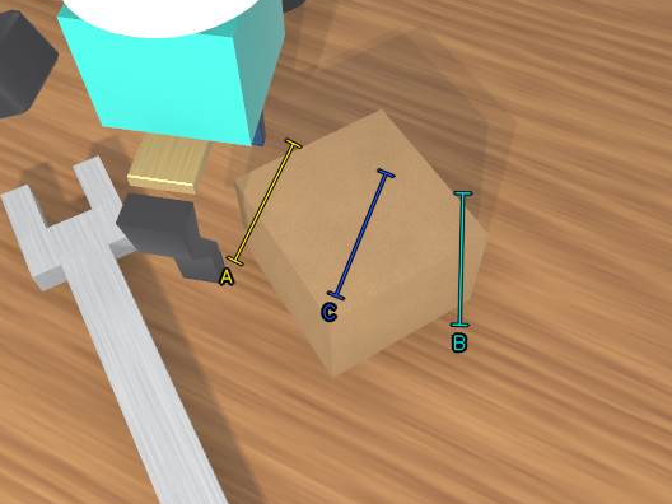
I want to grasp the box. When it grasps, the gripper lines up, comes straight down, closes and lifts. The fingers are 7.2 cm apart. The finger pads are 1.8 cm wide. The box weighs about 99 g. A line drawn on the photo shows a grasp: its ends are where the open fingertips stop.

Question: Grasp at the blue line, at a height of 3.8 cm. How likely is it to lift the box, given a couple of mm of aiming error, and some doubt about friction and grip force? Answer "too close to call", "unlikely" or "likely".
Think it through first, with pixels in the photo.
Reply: Open fingertips: (335, 295) and (386, 173)
Way in: a finger hits the box at (355, 278).
Answer: unlikely
